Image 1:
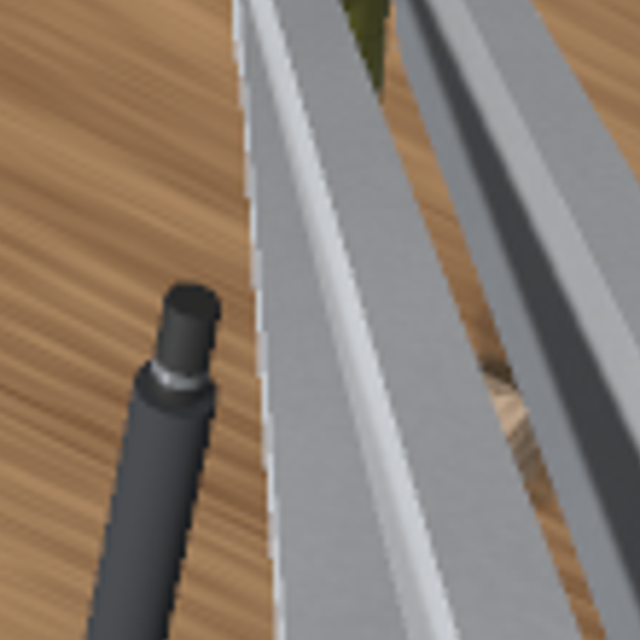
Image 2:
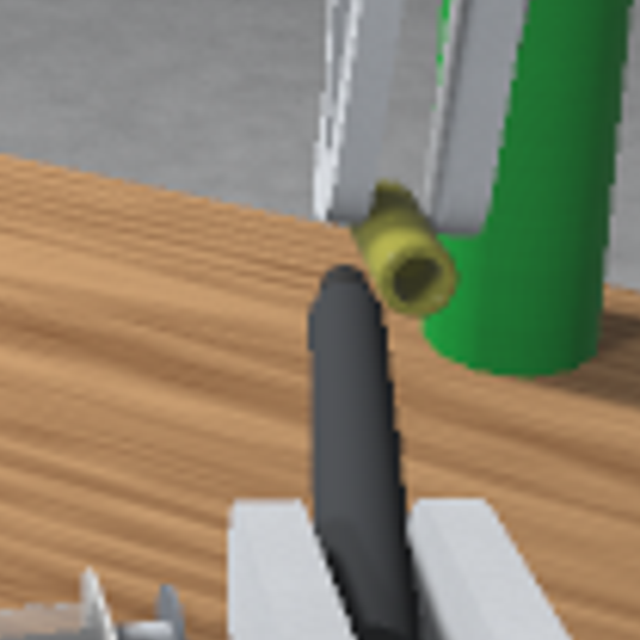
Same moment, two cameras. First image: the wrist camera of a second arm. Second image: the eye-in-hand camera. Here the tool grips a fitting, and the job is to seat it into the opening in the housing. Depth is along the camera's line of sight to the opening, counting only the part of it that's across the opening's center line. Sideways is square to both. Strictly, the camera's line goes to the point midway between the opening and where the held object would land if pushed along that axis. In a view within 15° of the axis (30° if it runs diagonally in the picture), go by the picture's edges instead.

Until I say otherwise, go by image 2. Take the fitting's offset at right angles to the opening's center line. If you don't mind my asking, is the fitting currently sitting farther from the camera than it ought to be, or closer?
closer
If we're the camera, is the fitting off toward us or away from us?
toward us
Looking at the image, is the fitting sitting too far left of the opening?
Yes
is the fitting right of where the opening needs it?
no
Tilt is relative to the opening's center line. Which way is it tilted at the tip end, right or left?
right
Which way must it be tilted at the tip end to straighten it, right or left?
left
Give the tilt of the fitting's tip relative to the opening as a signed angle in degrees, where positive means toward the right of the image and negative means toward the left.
+6°
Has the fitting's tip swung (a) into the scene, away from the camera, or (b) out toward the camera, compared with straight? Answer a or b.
a
